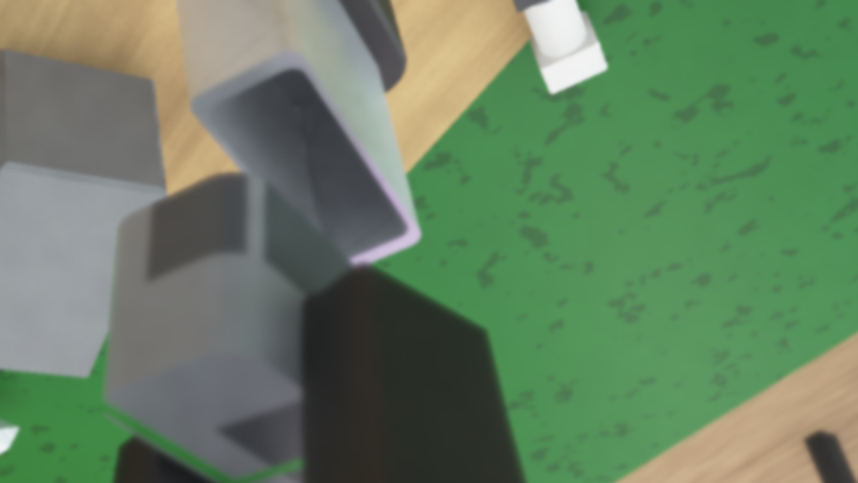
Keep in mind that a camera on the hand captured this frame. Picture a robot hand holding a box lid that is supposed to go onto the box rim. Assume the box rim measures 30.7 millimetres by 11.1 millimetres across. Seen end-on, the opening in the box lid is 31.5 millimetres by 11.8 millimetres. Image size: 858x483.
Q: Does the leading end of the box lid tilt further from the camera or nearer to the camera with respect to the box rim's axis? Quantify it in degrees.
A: 0.6 degrees nearer
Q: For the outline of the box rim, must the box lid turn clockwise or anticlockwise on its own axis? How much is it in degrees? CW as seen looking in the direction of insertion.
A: 7.6 degrees clockwise
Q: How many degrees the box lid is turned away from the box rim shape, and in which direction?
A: 7.6° counterclockwise
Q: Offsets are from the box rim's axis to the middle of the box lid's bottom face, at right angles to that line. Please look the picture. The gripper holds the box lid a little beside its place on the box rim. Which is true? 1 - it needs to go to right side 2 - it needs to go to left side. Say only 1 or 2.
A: 1
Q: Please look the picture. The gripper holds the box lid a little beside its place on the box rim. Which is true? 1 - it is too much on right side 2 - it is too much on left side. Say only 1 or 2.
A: 2
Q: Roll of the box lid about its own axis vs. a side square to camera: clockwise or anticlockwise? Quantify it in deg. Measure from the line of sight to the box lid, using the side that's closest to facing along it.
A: 34.1 degrees anticlockwise
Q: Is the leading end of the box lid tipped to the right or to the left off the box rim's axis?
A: Right
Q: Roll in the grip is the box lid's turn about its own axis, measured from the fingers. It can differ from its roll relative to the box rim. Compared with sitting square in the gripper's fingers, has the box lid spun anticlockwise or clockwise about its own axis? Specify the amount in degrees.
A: 16.4 degrees clockwise
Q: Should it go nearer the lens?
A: Yes
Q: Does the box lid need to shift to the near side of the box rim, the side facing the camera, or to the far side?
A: near
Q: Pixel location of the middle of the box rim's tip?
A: [315, 177]
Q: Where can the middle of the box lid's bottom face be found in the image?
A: [289, 295]
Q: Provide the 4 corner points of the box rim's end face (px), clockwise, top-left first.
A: [182, 101], [296, 45], [425, 239], [330, 279]
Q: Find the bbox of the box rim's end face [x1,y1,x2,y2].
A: [182, 45, 425, 279]
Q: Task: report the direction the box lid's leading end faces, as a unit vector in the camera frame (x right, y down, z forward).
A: [0.00, -0.87, 0.49]
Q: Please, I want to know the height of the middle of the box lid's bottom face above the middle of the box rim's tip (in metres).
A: 0.0117
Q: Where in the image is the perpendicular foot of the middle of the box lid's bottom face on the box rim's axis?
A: [335, 273]
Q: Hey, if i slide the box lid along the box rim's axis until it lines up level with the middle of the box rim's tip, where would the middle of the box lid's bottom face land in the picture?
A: [272, 199]
